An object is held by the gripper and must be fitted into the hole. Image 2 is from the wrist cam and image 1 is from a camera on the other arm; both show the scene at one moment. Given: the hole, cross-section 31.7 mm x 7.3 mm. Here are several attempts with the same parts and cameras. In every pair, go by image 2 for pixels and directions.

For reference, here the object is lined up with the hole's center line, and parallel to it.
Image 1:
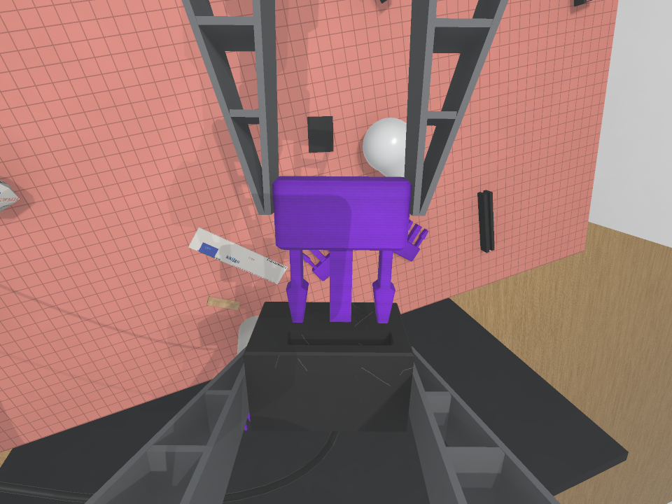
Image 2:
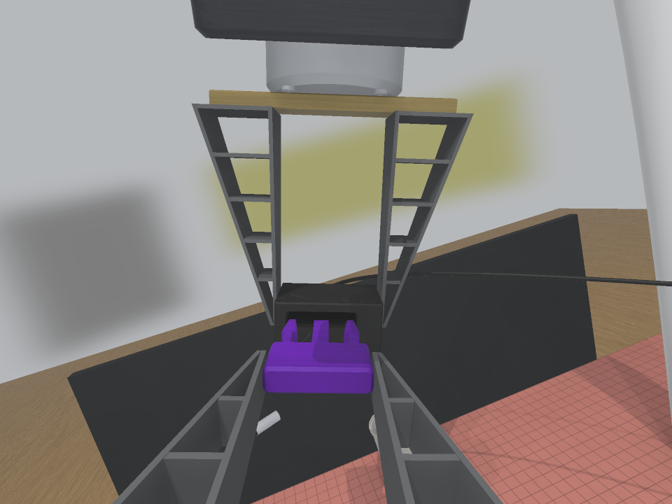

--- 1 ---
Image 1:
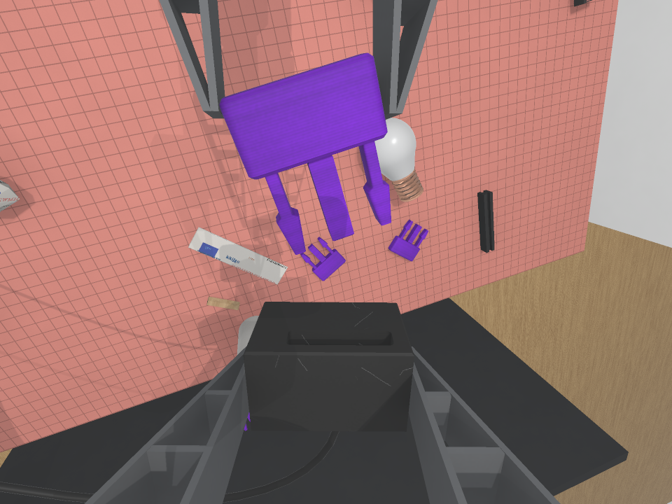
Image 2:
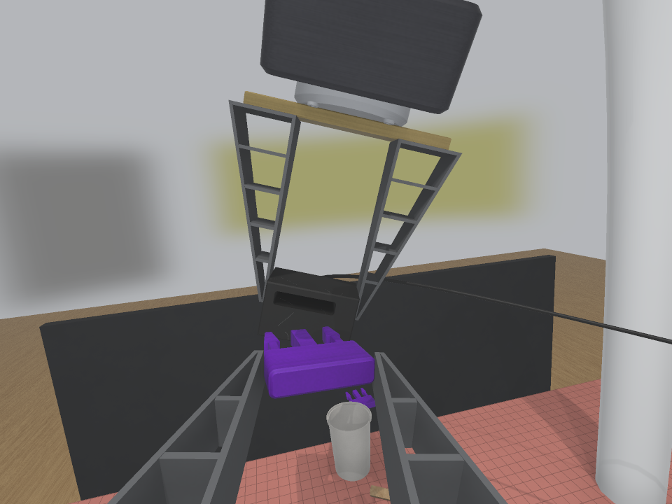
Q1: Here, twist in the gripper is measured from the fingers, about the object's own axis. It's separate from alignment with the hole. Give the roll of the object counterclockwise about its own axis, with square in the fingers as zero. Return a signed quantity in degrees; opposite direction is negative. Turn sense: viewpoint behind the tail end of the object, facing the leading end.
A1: 1
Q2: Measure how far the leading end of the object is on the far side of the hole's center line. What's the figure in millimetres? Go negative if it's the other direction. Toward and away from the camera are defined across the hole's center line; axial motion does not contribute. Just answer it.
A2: 3
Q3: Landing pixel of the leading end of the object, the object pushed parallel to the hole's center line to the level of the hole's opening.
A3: x=303, y=308

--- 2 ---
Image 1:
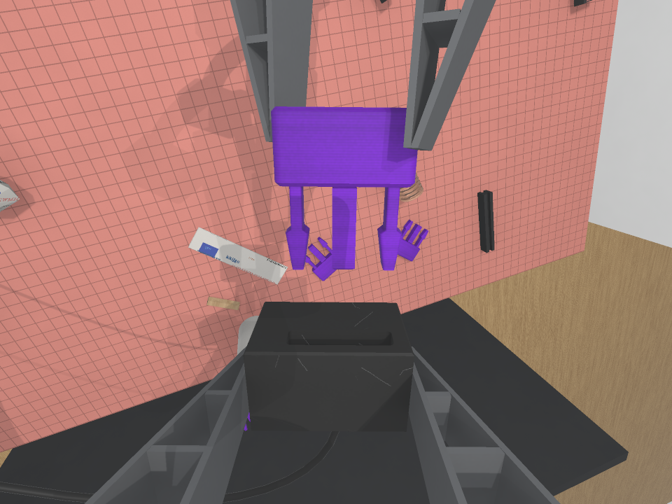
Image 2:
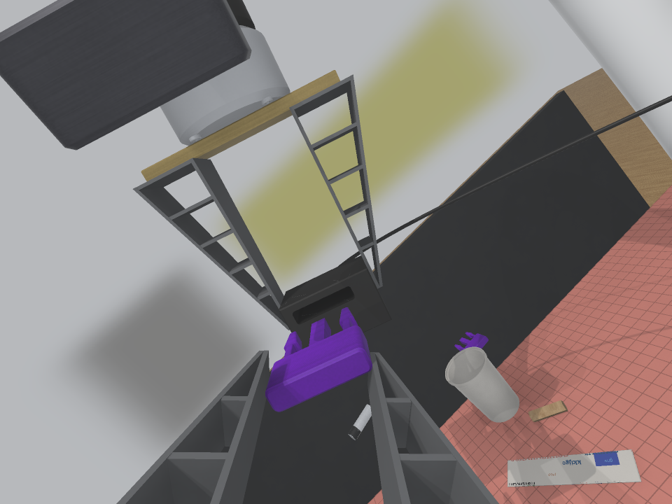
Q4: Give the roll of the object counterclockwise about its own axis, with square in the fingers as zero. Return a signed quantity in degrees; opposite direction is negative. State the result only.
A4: 28
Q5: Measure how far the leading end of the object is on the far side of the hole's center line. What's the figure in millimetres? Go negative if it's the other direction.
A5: 0
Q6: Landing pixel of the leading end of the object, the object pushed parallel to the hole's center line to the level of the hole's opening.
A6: x=322, y=306

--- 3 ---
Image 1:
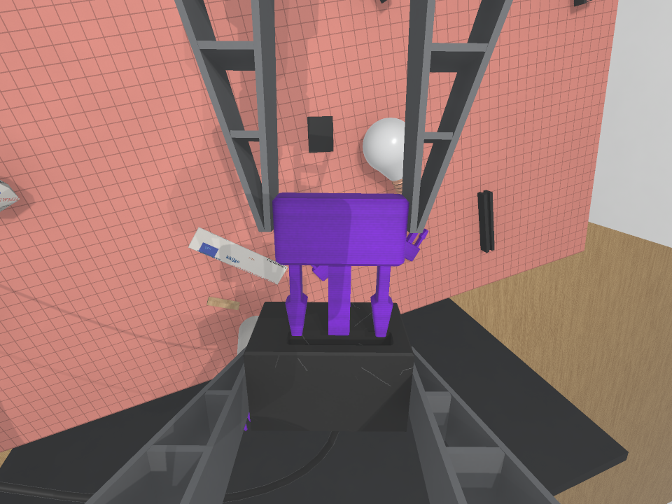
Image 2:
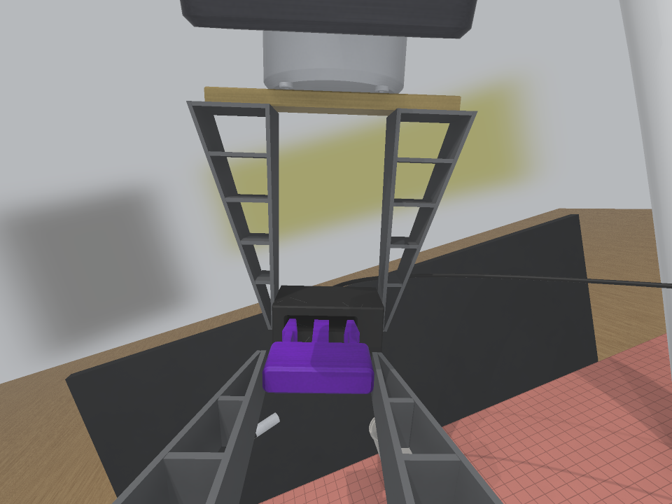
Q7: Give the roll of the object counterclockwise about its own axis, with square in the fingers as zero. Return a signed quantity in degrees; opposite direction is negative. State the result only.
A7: 0
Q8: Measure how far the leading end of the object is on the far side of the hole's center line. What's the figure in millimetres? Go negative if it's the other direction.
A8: 0
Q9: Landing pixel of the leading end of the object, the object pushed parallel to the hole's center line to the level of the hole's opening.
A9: x=321, y=323

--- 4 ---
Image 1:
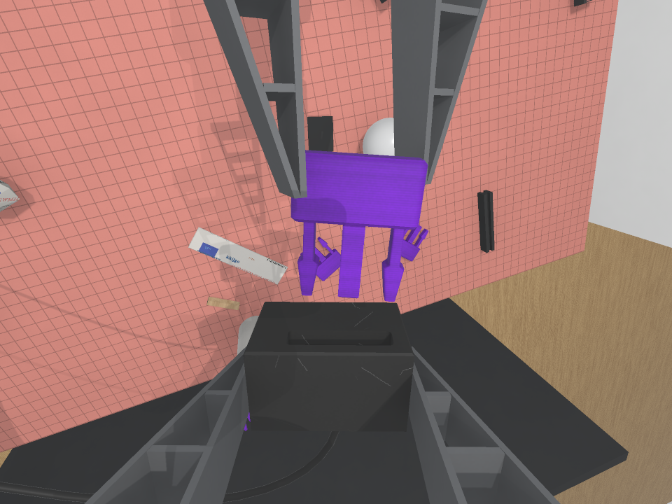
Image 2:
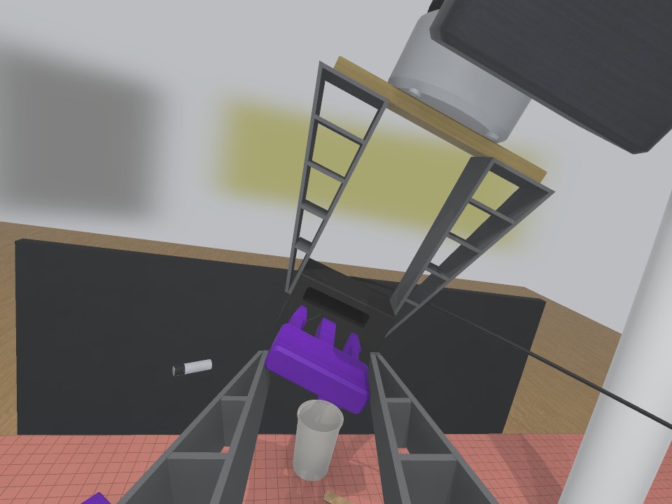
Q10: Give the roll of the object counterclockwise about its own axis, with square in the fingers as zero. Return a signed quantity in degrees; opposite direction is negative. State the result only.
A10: -27
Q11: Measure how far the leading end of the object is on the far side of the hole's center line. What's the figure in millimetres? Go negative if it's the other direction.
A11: 3
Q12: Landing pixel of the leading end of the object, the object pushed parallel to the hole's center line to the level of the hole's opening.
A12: x=327, y=313

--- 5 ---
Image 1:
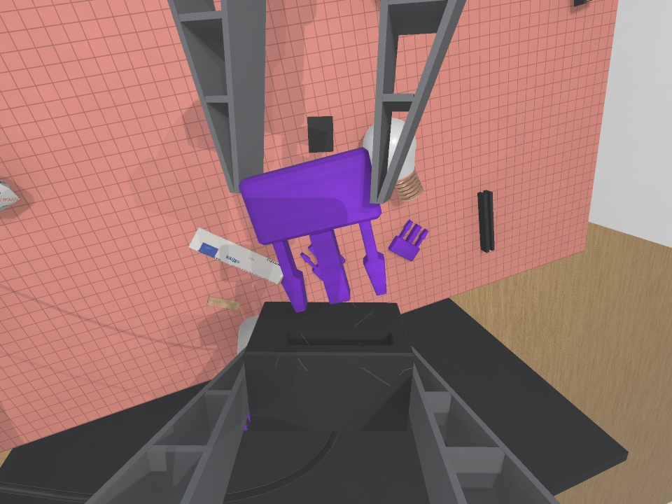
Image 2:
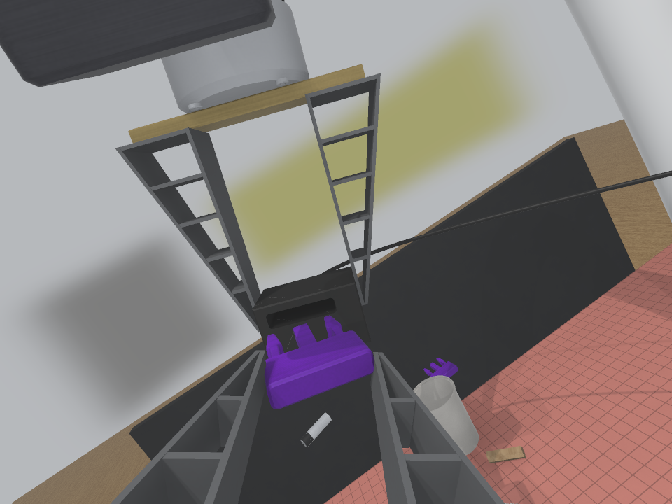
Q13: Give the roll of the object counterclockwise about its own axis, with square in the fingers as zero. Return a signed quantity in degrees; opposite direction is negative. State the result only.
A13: 15
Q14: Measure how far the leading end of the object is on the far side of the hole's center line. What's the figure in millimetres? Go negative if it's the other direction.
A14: 3
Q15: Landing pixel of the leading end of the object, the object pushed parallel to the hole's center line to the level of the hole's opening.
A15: x=303, y=320
